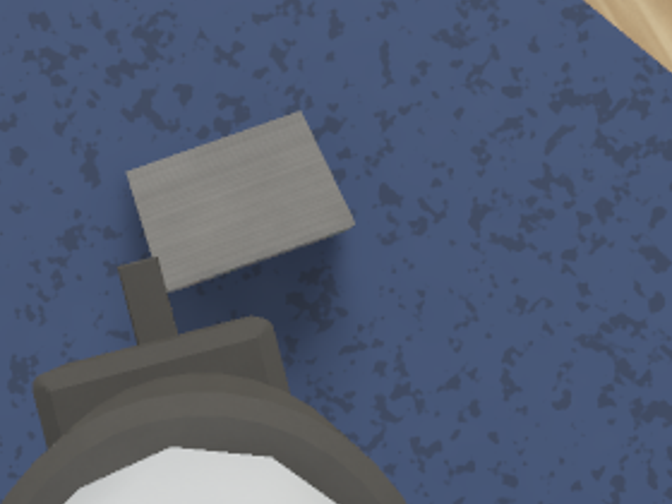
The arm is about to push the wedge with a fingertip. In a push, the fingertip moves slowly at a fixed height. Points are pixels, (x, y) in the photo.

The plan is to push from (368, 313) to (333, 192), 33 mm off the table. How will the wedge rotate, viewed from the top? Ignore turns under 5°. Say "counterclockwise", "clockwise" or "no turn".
counterclockwise

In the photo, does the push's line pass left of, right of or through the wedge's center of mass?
Right of it

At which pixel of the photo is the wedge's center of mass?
(241, 217)
